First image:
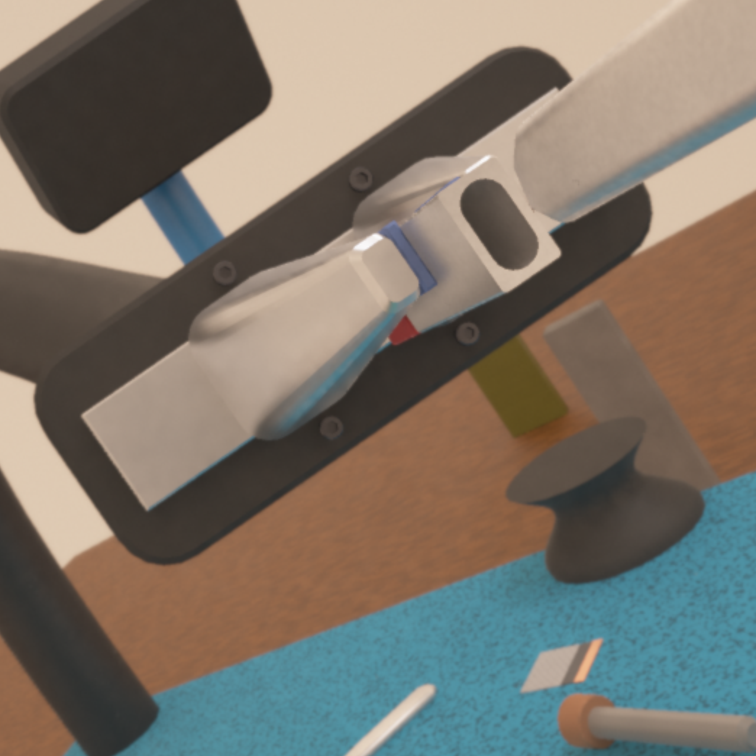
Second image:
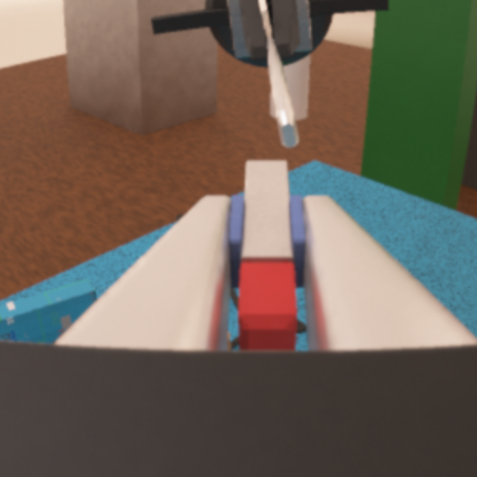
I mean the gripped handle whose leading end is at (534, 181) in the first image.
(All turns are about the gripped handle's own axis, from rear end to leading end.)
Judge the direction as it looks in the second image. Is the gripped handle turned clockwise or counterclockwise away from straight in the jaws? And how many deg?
5 degrees counterclockwise
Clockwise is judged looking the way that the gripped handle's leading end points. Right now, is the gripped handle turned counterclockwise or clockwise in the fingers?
clockwise
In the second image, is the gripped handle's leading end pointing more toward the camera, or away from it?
toward
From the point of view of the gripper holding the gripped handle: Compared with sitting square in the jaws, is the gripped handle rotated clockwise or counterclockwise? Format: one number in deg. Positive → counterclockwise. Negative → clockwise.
-5
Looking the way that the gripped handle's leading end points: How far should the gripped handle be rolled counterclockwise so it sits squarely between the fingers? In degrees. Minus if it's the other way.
+5
